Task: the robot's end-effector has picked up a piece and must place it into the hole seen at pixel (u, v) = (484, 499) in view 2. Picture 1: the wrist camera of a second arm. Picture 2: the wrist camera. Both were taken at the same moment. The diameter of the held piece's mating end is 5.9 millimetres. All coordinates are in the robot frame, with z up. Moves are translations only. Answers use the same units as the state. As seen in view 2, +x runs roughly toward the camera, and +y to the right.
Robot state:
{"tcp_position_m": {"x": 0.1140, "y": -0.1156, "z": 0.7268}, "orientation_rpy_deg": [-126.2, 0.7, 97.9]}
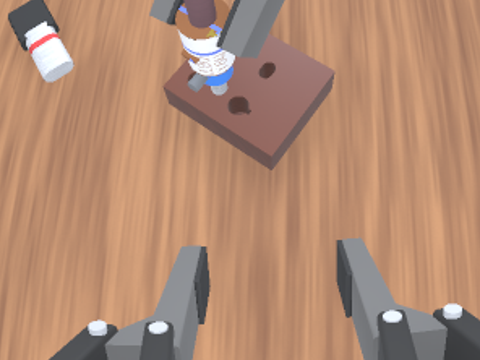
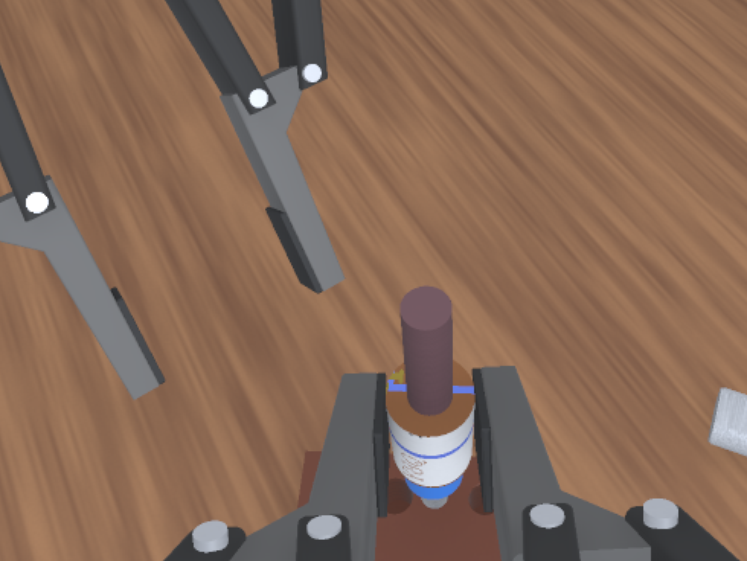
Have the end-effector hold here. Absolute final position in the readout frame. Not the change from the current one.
{"x": 0.1140, "y": -0.1156, "z": 0.7268}
